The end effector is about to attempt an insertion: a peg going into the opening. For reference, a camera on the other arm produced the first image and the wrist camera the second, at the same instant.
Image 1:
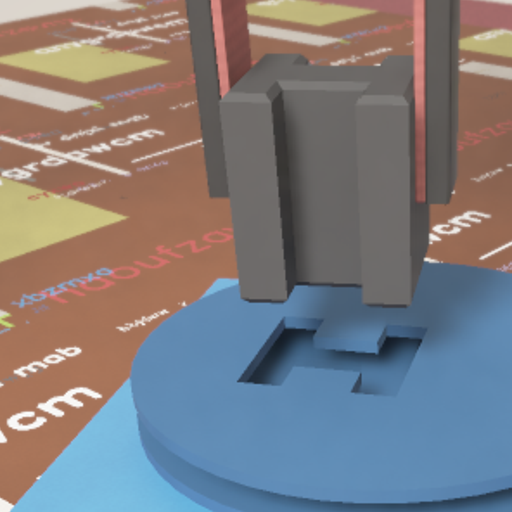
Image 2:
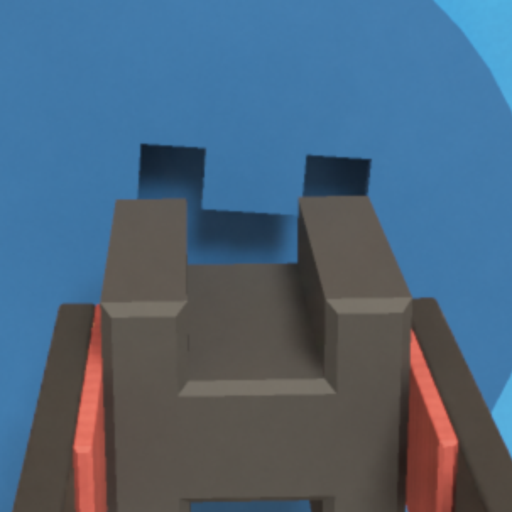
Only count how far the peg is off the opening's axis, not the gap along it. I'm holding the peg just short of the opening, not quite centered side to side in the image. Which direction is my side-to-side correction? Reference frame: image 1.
Leftward.
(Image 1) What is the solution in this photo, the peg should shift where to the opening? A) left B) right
A
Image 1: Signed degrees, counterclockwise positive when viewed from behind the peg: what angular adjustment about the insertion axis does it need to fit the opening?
-5
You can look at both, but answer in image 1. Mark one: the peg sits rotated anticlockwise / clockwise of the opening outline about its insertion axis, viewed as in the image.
anticlockwise
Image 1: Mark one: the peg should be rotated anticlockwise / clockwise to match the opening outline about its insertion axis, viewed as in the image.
clockwise
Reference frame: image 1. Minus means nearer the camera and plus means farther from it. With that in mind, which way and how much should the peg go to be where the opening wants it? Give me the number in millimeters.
-0.9 mm
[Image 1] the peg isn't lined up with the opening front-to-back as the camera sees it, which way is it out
back, away from the camera
